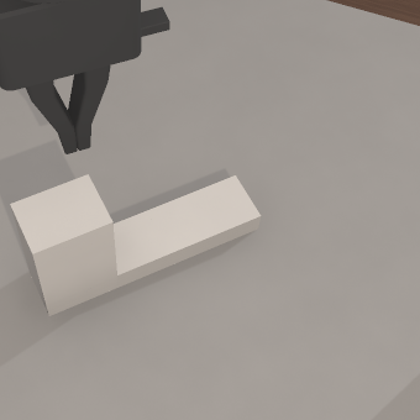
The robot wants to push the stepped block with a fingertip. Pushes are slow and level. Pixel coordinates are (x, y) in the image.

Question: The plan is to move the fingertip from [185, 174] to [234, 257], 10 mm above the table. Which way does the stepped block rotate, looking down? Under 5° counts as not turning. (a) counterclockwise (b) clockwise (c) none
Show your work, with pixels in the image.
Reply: In the image, it goes mostly down.
The center of mass is at [103, 242]. Projected to the push's height, it's at [105, 258].
The push's line passes right of the center of mass.
Pushing down, right of the center of mass, turns it clockwise.
Answer: b
